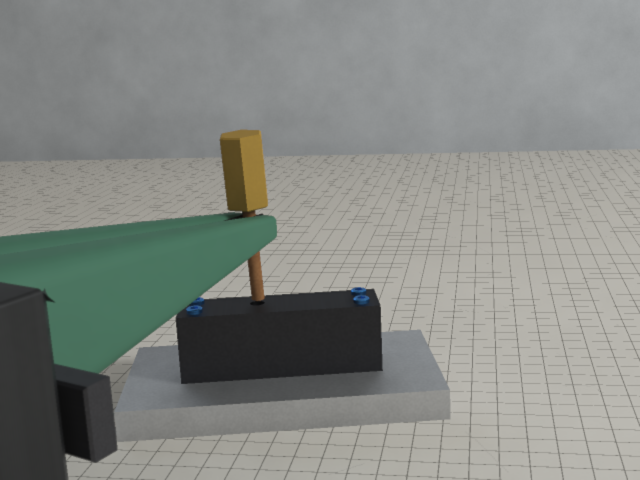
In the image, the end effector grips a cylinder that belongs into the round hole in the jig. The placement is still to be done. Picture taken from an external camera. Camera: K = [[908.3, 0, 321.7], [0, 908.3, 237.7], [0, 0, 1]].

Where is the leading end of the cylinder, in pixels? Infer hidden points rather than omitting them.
x=258, y=298

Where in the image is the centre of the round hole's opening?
x=257, y=303

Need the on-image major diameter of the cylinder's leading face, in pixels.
13 px

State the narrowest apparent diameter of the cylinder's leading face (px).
5 px

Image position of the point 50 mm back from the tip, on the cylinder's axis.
x=241, y=144

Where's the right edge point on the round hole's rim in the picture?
x=264, y=302

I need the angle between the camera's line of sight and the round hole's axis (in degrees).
72 deg

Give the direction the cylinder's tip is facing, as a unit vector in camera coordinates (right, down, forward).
[0.08, 0.95, 0.31]

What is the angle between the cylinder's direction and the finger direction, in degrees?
85 deg

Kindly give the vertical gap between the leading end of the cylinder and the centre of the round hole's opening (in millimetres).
1.5 mm

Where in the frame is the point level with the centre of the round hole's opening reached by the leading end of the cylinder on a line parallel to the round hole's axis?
x=258, y=302

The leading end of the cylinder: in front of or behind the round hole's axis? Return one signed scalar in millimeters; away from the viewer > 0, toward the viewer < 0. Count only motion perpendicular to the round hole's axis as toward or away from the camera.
0.4

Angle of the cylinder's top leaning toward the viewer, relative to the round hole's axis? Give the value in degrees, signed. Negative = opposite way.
4

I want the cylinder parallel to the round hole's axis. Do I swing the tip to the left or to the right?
Left
